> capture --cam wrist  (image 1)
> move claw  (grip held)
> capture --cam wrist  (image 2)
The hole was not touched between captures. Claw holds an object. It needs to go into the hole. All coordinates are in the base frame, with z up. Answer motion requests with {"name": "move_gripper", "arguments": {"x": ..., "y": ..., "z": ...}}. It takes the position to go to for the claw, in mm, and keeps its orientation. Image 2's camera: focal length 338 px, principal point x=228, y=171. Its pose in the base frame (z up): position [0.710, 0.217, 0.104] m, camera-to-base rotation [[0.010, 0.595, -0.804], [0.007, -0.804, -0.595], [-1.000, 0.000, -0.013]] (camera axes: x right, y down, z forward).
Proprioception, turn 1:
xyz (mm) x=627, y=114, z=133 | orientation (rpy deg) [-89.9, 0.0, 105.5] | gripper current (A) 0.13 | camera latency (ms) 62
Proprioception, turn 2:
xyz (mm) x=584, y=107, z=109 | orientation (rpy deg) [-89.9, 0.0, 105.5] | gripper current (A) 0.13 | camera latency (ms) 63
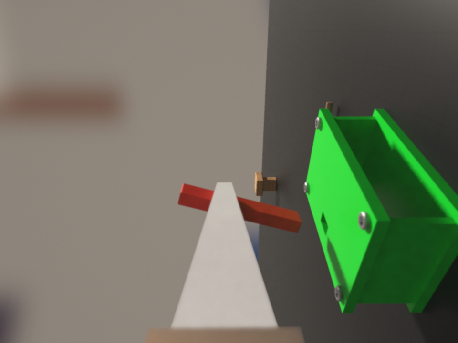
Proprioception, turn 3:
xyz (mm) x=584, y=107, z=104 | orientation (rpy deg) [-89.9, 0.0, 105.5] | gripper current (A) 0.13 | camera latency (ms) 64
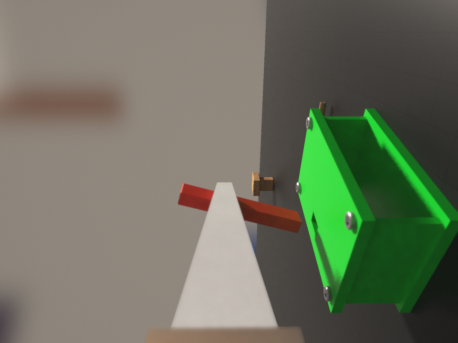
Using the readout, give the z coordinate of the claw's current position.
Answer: 104
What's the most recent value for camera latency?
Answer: 64 ms
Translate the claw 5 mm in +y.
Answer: {"name": "move_gripper", "arguments": {"x": 584, "y": 112, "z": 104}}
